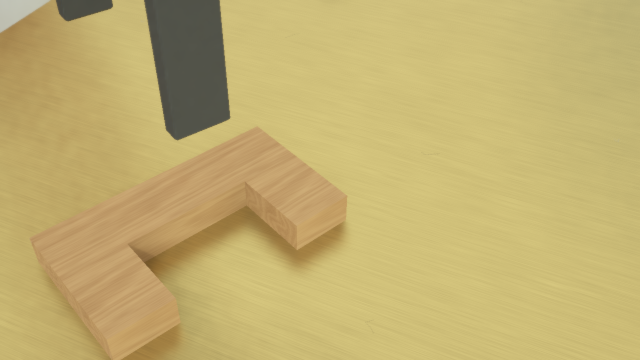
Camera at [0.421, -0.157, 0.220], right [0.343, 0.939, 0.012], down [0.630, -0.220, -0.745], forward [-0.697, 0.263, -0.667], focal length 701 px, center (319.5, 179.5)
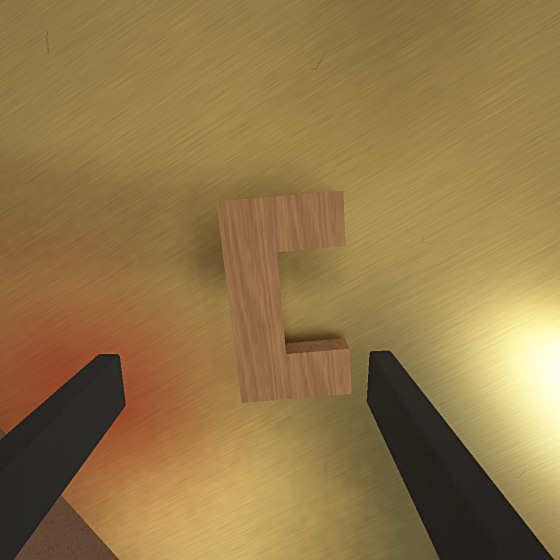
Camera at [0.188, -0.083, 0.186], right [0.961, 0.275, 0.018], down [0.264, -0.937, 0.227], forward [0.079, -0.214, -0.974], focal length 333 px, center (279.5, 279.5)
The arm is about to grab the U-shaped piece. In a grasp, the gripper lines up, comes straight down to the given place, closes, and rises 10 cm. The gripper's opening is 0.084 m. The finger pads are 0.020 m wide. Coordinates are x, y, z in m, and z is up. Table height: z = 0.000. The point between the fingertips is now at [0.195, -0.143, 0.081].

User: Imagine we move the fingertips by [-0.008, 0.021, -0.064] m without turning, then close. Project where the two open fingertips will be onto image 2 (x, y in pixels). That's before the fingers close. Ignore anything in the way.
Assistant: [170, 274] and [332, 273]

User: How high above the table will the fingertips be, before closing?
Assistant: 0.017 m

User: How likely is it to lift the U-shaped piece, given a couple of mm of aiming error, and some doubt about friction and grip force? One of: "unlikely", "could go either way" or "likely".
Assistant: unlikely

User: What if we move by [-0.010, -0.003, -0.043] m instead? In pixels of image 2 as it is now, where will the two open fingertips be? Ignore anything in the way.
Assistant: [141, 331] and [320, 330]

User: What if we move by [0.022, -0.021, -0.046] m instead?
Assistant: [201, 380] and [370, 378]
